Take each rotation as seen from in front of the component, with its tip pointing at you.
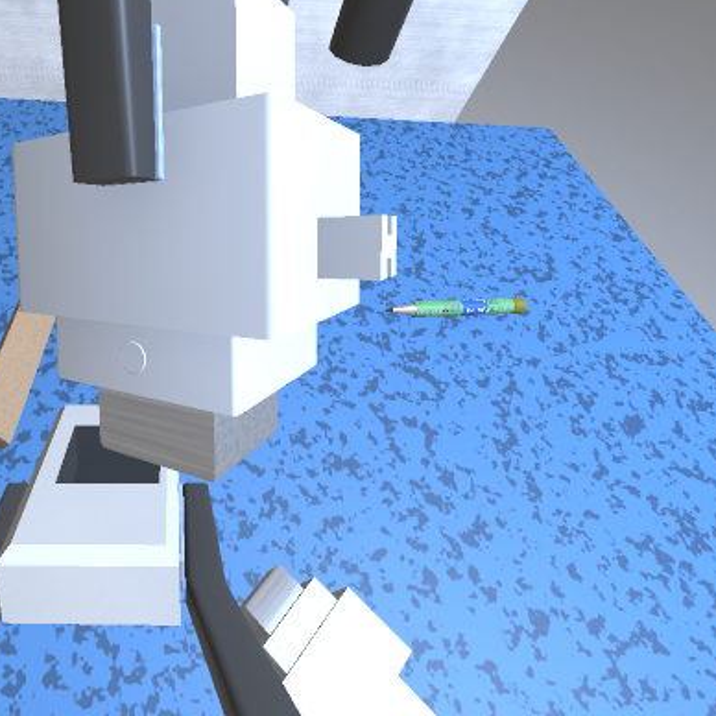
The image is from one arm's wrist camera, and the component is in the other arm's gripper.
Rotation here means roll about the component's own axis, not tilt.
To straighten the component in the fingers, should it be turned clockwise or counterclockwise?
clockwise
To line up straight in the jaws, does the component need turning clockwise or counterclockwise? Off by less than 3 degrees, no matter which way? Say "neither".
clockwise
